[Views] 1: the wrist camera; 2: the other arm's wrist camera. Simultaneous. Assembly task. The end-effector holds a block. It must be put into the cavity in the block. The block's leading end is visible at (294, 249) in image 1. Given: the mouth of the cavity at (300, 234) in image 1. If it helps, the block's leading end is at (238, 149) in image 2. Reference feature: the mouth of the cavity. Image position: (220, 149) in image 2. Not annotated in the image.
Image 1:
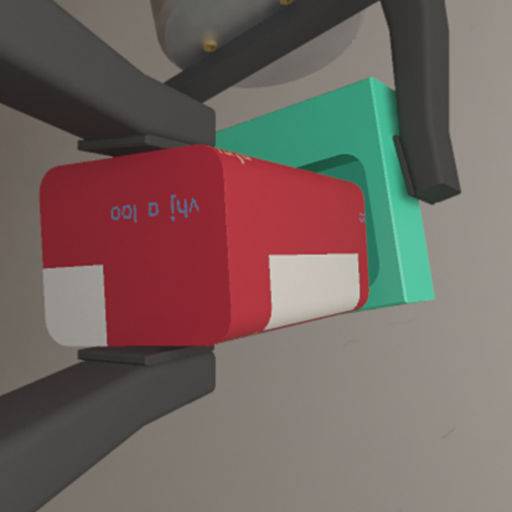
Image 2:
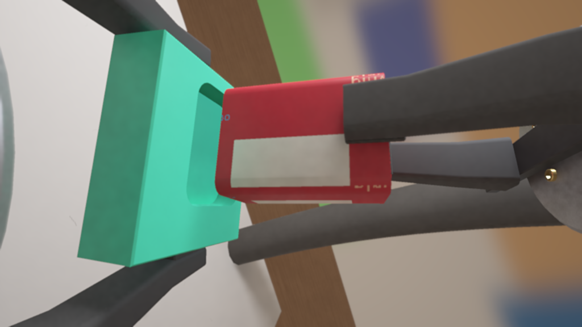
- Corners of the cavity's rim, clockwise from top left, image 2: (200, 75), (246, 110), (236, 205), (184, 206)
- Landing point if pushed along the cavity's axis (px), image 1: (305, 250)

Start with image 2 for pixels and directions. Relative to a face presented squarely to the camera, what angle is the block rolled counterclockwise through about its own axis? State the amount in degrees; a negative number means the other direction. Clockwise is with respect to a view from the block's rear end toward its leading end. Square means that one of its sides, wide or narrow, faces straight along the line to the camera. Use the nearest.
-19
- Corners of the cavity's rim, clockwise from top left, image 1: (228, 187), (361, 147), (383, 287), (244, 312)
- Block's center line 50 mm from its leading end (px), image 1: (176, 250)

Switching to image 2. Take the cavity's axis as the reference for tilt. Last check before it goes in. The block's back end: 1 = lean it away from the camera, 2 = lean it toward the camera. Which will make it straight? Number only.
2

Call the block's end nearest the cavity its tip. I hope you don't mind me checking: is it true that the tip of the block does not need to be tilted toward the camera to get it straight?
Yes
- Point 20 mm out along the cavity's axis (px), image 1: (258, 230)

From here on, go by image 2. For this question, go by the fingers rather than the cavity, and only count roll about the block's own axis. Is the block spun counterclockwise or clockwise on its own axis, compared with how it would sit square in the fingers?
Counterclockwise

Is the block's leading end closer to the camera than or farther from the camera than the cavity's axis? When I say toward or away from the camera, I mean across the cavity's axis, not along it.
Farther

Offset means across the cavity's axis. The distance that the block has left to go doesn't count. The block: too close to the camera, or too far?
Too far

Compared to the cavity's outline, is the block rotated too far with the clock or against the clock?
with

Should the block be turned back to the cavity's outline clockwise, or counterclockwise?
counterclockwise
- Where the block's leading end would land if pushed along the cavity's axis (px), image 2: (227, 149)
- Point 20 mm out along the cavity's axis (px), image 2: (262, 150)
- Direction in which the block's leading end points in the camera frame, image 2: [-0.97, 0.03, 0.22]

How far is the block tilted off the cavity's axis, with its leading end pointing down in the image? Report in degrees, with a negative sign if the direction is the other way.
+4

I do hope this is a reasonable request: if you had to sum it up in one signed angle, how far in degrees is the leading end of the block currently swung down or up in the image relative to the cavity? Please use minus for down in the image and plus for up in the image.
-4°

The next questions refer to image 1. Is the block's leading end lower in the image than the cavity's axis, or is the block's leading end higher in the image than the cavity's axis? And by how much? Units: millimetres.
Lower, 4.8 mm

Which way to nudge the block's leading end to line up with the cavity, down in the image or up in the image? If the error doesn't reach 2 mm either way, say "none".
Up
